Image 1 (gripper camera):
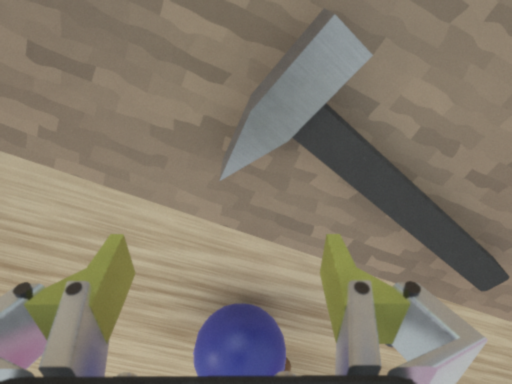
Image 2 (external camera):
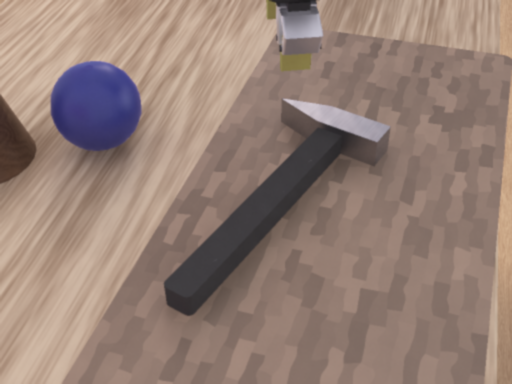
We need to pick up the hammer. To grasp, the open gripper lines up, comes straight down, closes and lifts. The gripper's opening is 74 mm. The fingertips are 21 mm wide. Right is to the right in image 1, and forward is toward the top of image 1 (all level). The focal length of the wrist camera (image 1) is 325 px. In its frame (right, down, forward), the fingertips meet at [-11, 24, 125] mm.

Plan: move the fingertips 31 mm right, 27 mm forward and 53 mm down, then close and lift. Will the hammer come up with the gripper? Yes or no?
No
